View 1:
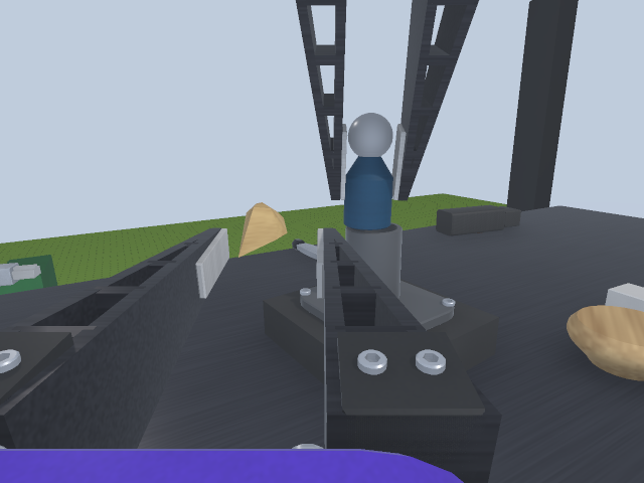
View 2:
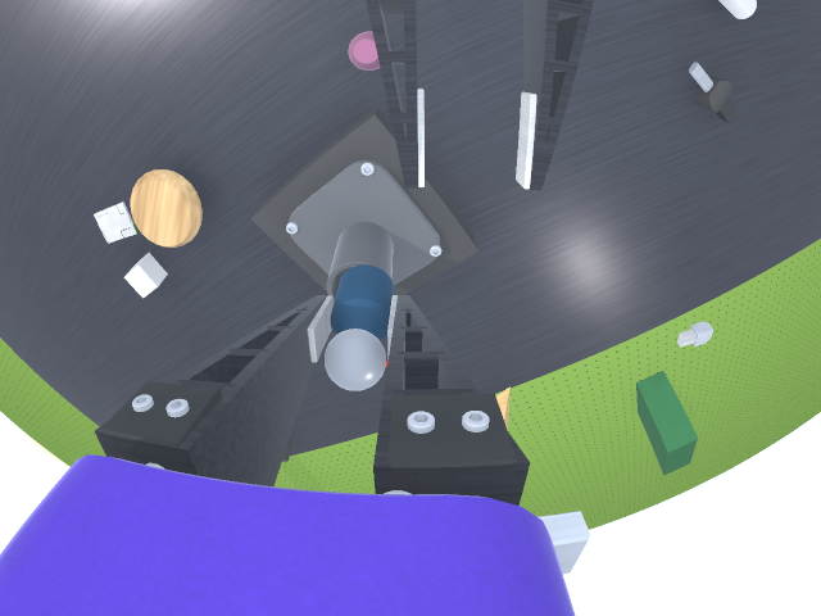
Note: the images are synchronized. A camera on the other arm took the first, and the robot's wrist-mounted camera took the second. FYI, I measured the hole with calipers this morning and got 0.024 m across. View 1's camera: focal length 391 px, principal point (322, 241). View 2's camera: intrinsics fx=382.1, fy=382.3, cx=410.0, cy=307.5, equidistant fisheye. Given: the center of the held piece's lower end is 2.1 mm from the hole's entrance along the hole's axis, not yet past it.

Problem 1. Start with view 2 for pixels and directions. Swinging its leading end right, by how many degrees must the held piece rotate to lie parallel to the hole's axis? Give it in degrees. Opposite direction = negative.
-1
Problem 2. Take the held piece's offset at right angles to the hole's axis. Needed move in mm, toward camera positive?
-3 mm
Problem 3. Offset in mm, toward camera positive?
3 mm
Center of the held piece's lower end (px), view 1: (367, 224)
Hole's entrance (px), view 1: (373, 226)
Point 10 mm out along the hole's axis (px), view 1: (374, 207)
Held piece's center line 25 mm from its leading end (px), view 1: (368, 173)
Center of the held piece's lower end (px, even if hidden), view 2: (366, 288)
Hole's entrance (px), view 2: (358, 289)
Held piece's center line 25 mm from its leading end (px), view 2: (360, 326)
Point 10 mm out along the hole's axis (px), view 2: (356, 304)
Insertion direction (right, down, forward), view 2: [-0.02, -0.63, 0.77]
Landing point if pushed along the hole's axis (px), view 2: (366, 285)
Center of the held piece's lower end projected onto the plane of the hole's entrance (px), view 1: (366, 228)
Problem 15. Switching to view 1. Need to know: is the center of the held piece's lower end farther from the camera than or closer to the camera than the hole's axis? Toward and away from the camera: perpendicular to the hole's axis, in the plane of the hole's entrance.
Closer
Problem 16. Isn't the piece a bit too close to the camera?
Yes
